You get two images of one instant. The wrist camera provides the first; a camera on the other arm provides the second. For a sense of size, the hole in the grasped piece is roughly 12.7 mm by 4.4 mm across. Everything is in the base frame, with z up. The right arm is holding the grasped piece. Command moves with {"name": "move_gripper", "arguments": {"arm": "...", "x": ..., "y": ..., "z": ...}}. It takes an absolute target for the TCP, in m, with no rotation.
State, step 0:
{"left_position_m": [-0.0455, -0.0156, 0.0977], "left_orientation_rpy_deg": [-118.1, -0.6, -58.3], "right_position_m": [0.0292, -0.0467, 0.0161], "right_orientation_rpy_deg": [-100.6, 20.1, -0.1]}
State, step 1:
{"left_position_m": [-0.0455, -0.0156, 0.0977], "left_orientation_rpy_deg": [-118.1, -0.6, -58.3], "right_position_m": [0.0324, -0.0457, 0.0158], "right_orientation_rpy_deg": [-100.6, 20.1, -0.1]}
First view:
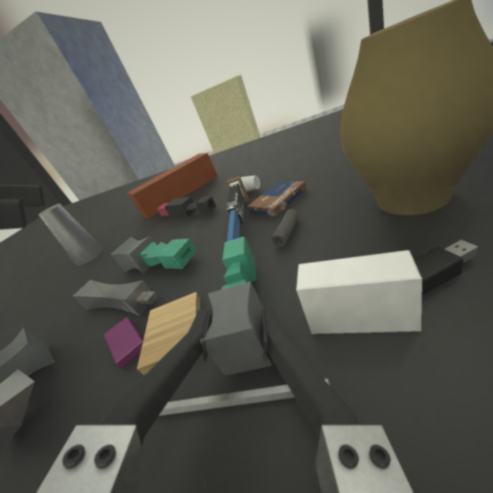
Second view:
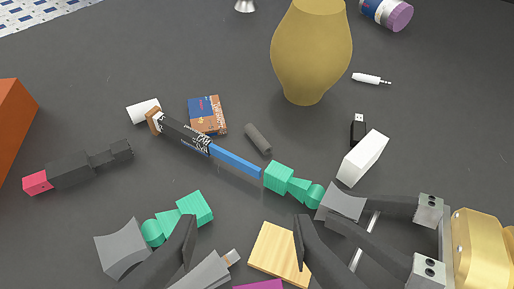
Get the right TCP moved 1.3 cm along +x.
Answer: {"name": "move_gripper", "arguments": {"arm": "right", "x": 0.0454, "y": -0.0457, "z": 0.0158}}
